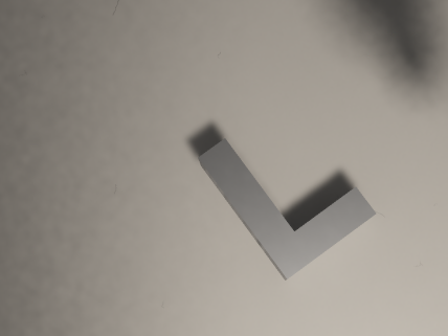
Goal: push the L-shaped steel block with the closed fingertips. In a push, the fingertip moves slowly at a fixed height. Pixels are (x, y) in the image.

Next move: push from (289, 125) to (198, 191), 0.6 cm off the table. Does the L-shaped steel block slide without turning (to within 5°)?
No.
